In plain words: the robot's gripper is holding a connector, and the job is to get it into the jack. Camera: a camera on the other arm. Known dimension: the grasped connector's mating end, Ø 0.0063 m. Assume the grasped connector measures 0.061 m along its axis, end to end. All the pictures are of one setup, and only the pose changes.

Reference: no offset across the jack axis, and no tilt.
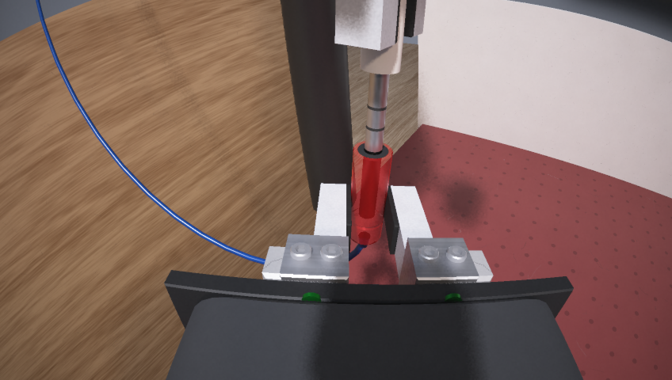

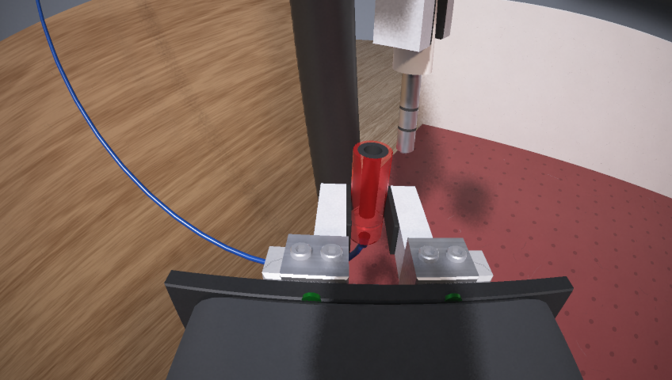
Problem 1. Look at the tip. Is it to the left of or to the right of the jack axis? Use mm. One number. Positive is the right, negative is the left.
11.2
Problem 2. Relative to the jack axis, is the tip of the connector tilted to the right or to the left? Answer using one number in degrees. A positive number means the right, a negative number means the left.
2.1
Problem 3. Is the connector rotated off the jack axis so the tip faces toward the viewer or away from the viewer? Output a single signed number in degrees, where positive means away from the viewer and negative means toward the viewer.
-1.3
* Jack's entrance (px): [373, 150]
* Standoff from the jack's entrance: 0.2 mm

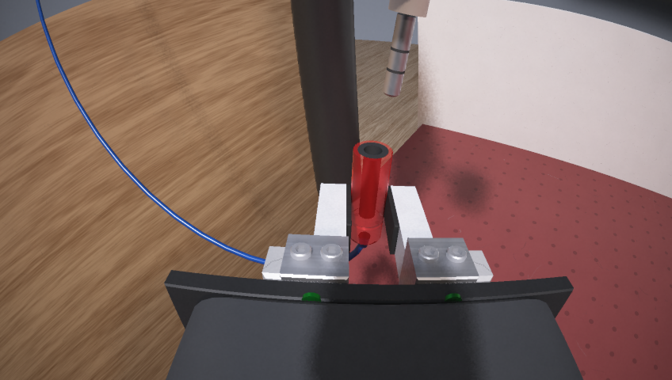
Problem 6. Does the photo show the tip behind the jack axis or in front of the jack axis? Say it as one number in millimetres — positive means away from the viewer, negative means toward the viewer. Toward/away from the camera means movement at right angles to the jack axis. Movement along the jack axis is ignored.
10.5
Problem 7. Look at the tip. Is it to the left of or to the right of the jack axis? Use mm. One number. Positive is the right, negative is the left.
4.3
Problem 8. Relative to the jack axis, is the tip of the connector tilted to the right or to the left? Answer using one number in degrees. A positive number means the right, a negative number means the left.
-5.9
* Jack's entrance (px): [373, 150]
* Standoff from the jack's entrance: 17.7 mm

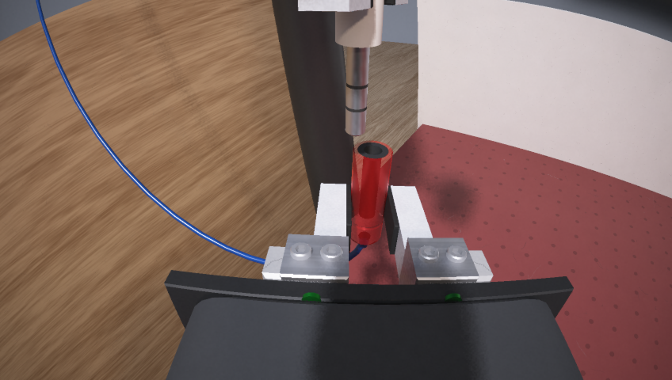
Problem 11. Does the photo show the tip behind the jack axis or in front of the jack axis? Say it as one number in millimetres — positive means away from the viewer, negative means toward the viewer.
-8.1
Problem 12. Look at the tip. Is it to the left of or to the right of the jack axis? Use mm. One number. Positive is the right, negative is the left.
-6.4
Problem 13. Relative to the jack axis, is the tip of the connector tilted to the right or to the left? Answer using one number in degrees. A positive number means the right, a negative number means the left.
0.6
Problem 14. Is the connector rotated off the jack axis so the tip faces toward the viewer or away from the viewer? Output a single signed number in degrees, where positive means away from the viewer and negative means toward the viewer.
4.2
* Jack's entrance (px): [373, 150]
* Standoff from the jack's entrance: 10.7 mm

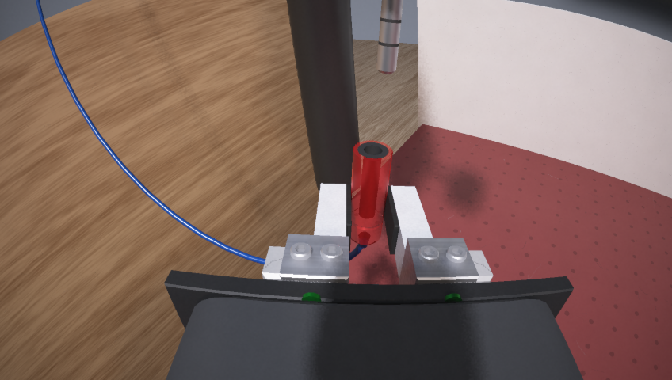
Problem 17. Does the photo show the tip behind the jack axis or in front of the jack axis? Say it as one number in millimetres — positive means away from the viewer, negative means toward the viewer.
1.7
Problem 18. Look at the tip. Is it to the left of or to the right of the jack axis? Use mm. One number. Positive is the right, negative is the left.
1.9
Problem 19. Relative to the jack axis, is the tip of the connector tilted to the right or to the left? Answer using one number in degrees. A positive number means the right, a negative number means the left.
-0.9
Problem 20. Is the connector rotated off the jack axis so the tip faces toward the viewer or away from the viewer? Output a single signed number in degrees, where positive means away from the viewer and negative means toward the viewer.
-1.5
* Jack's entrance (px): [373, 150]
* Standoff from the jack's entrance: 28.6 mm

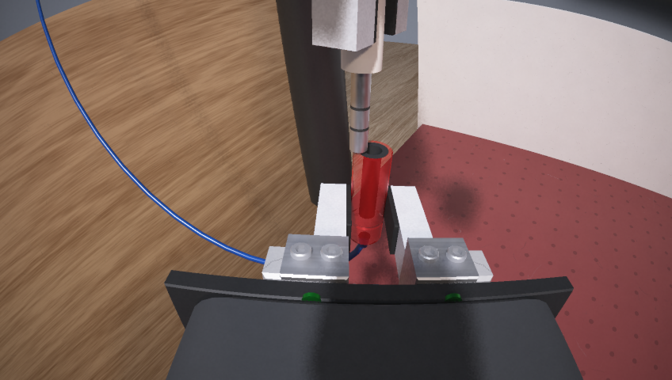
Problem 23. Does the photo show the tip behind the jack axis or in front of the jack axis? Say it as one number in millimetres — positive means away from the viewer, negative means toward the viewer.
-1.6
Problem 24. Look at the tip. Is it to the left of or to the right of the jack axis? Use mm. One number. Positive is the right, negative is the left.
-5.2
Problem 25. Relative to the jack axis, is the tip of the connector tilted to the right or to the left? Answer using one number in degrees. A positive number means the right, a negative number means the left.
1.0
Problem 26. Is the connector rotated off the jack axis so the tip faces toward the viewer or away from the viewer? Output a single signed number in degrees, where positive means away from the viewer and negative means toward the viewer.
-0.6
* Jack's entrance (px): [373, 150]
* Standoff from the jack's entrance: 0.2 mm

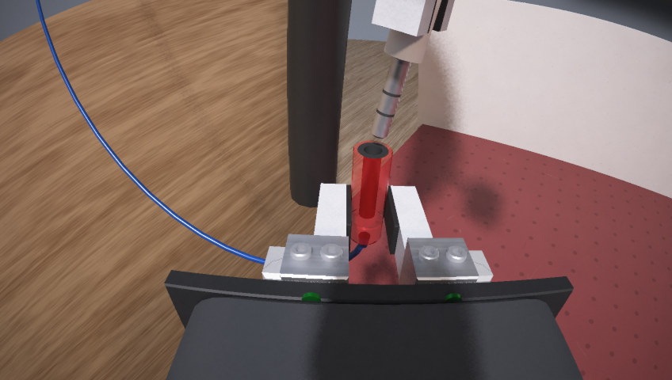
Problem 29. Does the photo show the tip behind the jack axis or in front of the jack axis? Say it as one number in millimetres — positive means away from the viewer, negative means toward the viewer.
3.2
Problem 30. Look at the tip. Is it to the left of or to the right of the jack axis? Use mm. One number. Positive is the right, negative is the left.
1.3
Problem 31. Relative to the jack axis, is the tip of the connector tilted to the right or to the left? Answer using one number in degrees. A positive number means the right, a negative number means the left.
-10.9
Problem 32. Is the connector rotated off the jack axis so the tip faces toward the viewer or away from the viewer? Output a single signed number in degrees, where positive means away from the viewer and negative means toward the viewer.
-1.7
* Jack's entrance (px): [373, 150]
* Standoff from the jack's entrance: 4.4 mm

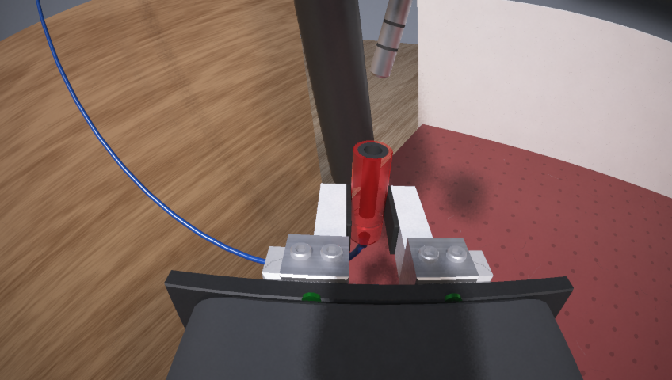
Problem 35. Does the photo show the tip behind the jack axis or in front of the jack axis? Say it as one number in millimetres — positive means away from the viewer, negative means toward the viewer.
-3.7
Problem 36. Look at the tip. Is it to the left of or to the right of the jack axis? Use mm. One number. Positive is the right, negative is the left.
-0.2
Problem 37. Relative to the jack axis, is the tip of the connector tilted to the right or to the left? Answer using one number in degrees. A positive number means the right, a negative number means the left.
-11.2
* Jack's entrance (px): [373, 150]
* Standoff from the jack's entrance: 28.9 mm
